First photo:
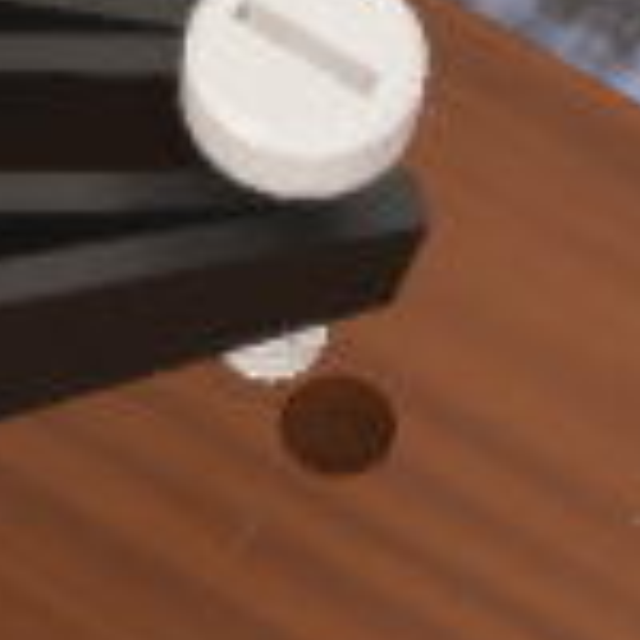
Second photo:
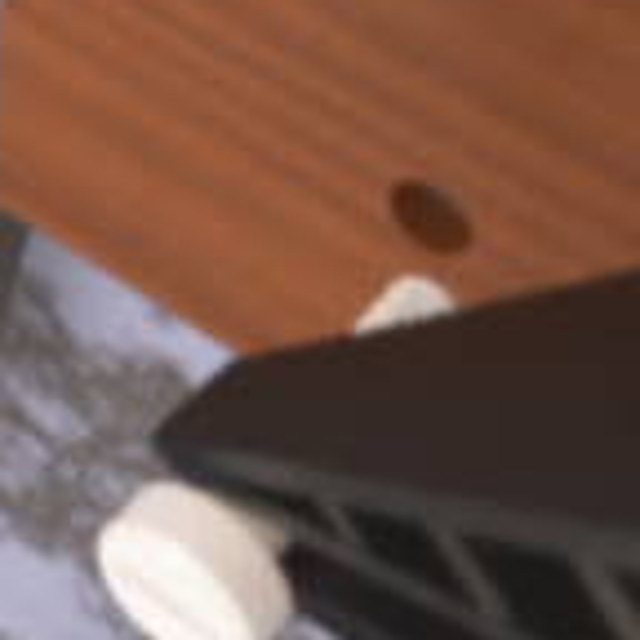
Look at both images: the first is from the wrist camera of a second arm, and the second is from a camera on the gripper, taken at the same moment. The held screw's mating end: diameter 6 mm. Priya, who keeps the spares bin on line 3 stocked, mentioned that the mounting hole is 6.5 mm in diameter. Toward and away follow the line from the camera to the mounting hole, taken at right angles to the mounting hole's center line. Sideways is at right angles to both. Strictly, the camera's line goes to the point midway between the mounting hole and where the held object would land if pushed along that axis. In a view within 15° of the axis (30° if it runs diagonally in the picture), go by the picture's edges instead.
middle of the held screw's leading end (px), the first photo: [268, 333]
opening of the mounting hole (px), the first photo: [337, 425]
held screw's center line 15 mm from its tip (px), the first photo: [288, 183]
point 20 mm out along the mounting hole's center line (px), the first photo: [345, 238]
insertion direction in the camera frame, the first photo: [-0.01, 0.40, 0.92]
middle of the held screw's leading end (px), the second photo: [431, 311]
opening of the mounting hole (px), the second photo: [430, 218]
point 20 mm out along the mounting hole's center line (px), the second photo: [263, 414]
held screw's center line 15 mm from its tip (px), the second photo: [292, 467]
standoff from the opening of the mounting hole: 0.0071 m
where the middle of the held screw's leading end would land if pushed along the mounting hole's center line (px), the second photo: [486, 244]
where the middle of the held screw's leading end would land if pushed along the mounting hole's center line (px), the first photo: [267, 396]

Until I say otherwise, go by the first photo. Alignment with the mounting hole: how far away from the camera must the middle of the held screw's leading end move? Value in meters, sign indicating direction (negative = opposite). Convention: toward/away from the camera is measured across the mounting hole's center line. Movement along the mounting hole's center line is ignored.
-0.0017

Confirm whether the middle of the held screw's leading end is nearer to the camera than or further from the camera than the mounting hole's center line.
further

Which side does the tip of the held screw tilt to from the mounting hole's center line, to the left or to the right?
left

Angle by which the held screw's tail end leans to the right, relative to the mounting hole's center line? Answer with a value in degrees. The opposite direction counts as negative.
4

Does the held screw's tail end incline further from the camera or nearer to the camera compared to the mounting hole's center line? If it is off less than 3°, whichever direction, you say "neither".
neither

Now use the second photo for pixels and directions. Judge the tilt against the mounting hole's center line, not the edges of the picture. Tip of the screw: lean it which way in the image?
Left
